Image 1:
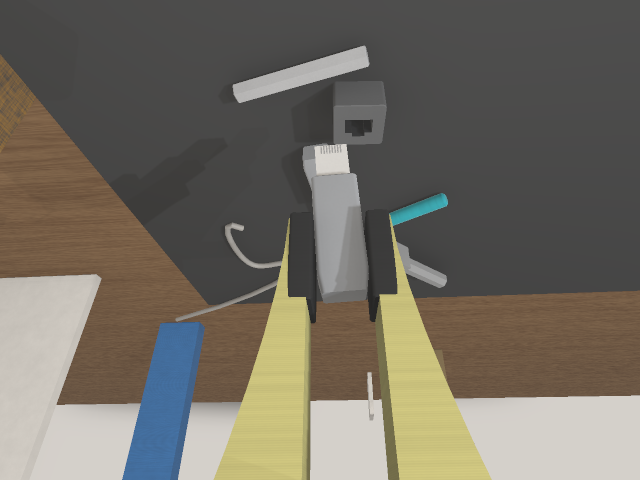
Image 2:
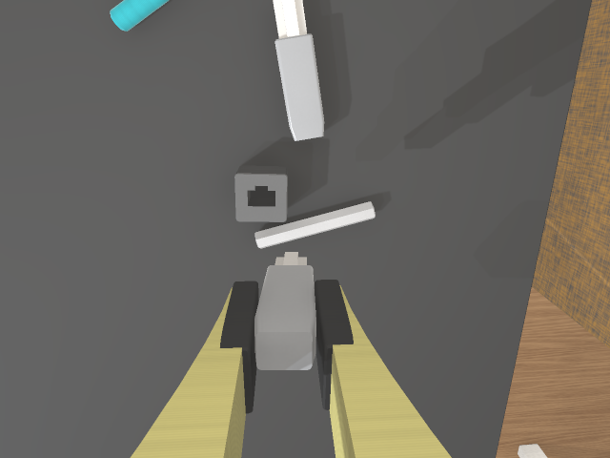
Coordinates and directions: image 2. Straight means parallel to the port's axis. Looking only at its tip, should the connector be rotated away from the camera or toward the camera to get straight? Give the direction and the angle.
Toward the camera, 6°
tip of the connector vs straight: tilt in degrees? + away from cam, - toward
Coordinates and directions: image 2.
+6°
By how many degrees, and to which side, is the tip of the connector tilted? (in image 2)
4° to the right
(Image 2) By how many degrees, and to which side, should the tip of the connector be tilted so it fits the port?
4° to the left
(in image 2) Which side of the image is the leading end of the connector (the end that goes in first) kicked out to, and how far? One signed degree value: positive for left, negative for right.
-4°
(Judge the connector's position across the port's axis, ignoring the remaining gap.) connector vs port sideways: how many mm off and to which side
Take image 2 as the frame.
13 mm, right
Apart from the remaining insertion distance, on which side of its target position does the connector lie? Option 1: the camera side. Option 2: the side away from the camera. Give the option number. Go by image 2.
2
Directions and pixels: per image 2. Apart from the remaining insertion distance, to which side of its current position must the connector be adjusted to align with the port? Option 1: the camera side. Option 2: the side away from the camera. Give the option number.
1
